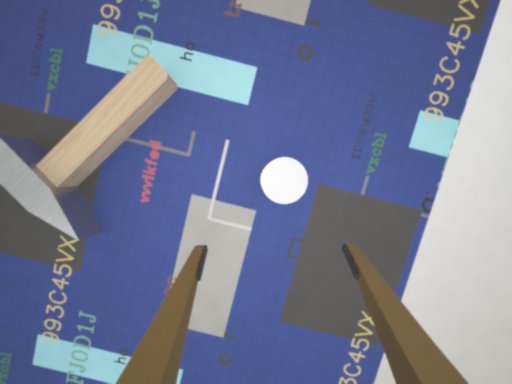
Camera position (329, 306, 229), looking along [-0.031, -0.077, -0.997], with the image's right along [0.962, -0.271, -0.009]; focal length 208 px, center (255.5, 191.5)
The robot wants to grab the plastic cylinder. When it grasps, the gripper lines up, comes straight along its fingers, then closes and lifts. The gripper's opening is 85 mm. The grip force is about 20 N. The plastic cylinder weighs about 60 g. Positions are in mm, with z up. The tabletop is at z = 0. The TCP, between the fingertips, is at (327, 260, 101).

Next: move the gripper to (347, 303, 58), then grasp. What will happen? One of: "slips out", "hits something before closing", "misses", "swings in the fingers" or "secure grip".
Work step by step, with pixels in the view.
Open fingertips: (227, 173) and (331, 172)
Their height above the table: 58 mm
Way in: clear.
The fingers overlap it by 10 mm from their tips.
Width at the pads: 35 mm
Once gripped, the pads press on it head-on.
Weight: about 60 g
Center of mass: (280, 179)
The pads can hold that.
Answer: secure grip

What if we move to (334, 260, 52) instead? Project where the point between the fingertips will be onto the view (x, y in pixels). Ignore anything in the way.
(277, 225)

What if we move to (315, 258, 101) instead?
(256, 253)

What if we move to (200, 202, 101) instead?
(114, 377)

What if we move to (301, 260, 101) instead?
(234, 257)
